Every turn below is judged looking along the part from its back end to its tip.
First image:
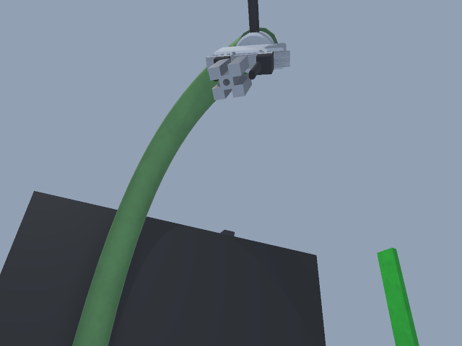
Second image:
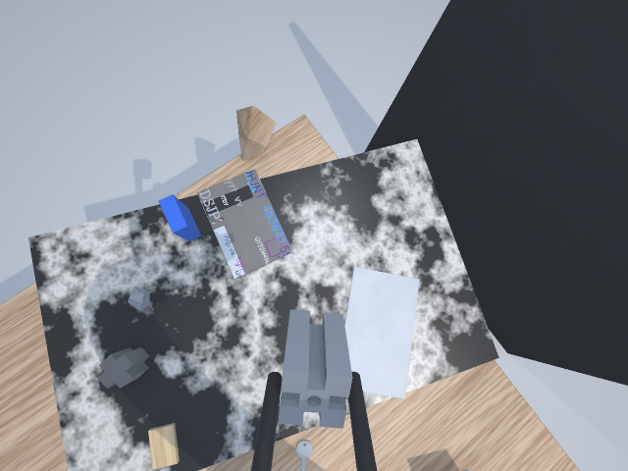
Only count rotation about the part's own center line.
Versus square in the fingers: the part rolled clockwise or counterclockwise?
clockwise
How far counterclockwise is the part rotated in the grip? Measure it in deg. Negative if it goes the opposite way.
-6
